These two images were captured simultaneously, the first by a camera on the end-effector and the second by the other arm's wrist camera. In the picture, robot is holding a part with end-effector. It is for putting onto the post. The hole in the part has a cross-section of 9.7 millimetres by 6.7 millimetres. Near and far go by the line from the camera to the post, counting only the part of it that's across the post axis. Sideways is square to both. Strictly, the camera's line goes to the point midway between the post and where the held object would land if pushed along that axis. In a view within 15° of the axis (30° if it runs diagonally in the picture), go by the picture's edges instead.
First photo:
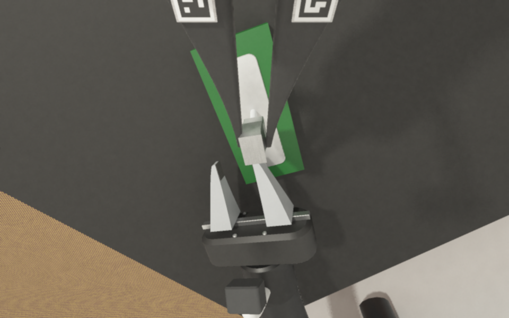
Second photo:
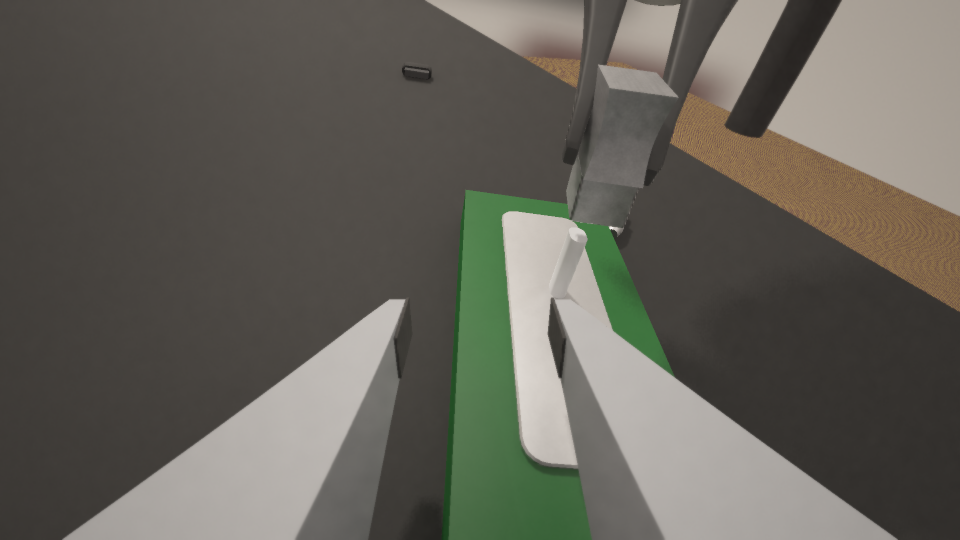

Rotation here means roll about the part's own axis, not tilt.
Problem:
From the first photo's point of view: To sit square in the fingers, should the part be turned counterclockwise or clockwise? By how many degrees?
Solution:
Clockwise, 11°

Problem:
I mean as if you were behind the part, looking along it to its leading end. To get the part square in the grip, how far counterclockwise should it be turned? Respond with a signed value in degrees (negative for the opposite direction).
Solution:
-11

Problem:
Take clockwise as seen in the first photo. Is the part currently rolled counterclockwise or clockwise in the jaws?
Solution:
Counterclockwise

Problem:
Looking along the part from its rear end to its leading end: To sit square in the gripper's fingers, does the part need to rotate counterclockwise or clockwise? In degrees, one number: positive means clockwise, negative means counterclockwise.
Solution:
11

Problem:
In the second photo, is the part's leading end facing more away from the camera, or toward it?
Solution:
Away
